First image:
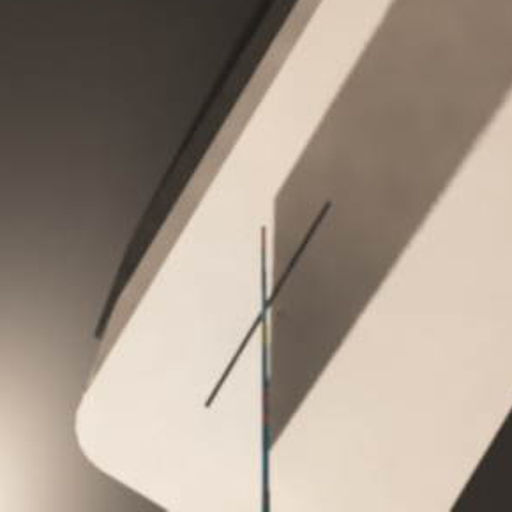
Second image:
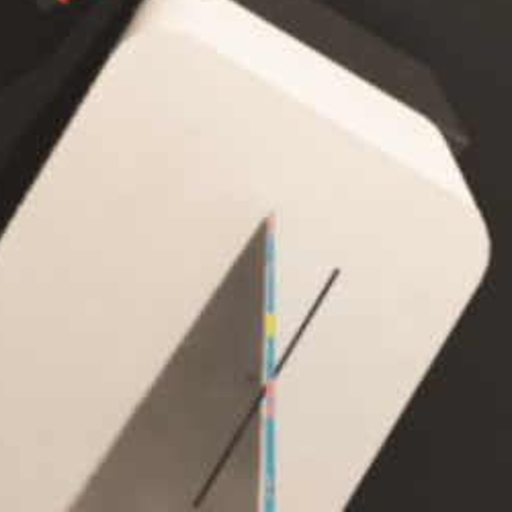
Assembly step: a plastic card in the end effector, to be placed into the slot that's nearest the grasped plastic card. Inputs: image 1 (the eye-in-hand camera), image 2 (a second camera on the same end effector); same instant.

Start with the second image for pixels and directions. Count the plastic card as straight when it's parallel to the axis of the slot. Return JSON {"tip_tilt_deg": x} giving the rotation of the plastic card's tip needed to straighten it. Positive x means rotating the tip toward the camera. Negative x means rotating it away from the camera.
{"tip_tilt_deg": 2}
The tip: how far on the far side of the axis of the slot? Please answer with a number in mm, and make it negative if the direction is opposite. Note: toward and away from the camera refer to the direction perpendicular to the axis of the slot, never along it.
-8
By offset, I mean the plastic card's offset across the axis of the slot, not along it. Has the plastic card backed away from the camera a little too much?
No
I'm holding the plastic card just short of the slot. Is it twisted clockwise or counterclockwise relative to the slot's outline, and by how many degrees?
Counterclockwise, 31 degrees.
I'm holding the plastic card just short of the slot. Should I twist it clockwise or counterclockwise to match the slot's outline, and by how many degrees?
Clockwise, 31 degrees.
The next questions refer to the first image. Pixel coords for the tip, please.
(263, 344)
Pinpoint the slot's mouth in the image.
(267, 304)
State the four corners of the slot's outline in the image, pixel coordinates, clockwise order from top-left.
(325, 204), (329, 206), (210, 404), (206, 401)
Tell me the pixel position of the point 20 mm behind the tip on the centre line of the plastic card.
(263, 404)
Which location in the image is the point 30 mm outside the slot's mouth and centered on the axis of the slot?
(268, 385)
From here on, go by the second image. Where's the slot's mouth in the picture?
(266, 388)
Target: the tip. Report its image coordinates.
(271, 353)
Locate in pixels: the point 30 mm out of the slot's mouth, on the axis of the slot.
(266, 504)
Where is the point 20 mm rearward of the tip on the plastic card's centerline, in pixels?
(271, 419)
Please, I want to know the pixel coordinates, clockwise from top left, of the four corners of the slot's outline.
(332, 272), (338, 275), (200, 504), (194, 501)
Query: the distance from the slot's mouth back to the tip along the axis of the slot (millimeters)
2
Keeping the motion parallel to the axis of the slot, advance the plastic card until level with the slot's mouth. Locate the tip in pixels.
(271, 347)
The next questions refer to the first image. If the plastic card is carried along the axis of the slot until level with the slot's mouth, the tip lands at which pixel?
(263, 339)
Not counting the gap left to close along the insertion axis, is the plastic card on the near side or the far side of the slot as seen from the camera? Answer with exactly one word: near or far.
far
